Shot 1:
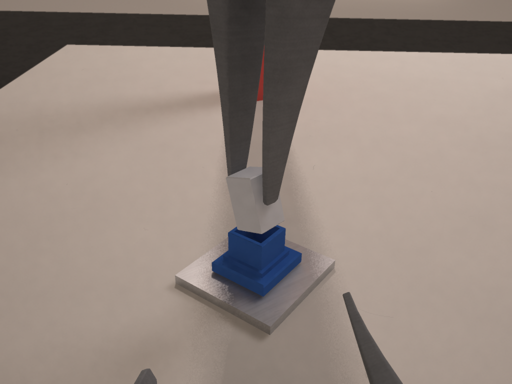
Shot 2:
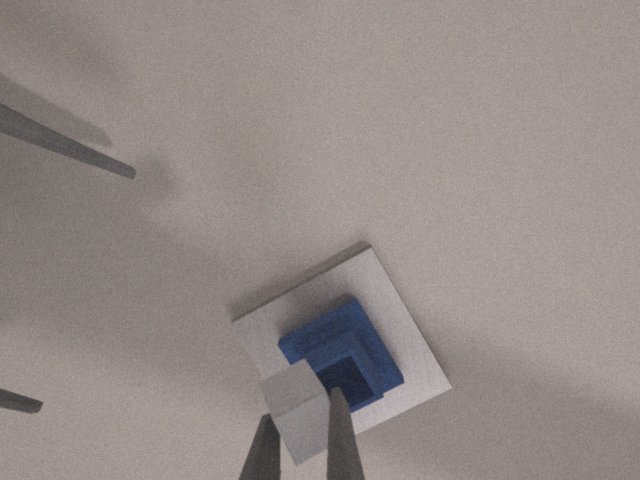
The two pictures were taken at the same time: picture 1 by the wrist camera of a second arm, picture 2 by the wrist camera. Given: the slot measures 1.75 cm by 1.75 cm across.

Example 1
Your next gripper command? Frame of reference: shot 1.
Swing the held block's back end 12.8° right and 12.1° to the near side, pivoting on its tip. Twist it 6.5° counterclockwise, as seen from its back end. Move the held block 2.0 mm left and 16.7 mm to the far side. Then guide it straight in.
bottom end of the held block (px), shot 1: (261, 225)
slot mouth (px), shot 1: (257, 229)
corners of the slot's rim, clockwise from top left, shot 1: (234, 231), (253, 217), (280, 228), (261, 243)
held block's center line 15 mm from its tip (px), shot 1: (255, 197)
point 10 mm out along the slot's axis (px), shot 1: (257, 213)
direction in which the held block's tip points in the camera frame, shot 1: [0.20, 0.94, 0.28]
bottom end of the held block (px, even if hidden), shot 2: (291, 391)
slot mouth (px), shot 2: (340, 386)
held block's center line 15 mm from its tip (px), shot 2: (301, 410)
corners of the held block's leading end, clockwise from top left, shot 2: (260, 382), (303, 360), (322, 399), (280, 422)
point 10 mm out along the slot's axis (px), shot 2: (340, 401)
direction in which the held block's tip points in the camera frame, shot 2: [-0.23, -0.12, 0.97]
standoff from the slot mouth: 13.6 mm
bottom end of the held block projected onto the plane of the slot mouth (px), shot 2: (295, 371)
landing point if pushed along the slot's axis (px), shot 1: (260, 248)
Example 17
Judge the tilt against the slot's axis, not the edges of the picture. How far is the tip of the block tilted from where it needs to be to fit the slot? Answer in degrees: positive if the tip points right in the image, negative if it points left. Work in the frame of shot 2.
-15.6°
